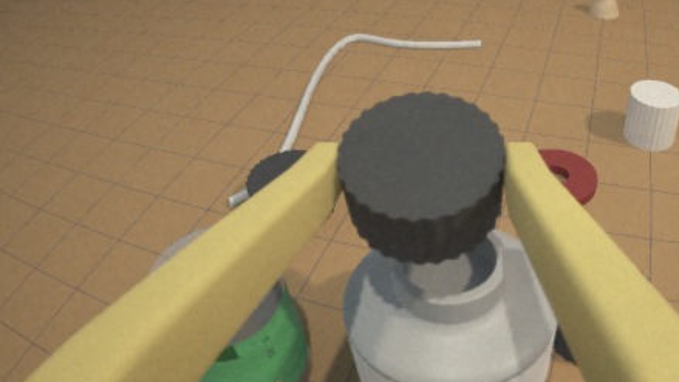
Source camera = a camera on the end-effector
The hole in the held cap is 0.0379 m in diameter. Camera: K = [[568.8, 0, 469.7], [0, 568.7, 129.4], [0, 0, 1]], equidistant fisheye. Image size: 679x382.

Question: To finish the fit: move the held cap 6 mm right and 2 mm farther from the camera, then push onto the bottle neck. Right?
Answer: Not yet. Tilt the held cap's top 12° farther from the camera, pivoting on its bottom. Then make that move, and slide it straight on.
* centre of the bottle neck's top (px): (448, 257)
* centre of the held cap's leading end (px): (425, 198)
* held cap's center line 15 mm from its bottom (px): (421, 162)
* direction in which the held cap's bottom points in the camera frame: [-0.01, 0.69, 0.73]
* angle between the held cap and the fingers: 61°
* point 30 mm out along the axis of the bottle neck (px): (446, 181)
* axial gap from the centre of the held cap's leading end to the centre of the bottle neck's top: 26 mm
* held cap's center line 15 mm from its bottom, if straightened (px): (422, 154)
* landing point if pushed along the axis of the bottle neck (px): (429, 263)
